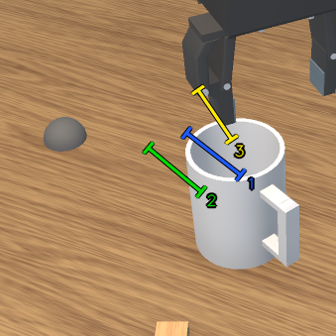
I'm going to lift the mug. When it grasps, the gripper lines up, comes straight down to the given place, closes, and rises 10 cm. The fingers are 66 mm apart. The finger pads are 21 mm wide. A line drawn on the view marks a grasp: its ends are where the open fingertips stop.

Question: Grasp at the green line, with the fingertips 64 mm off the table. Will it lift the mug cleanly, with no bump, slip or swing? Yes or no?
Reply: No
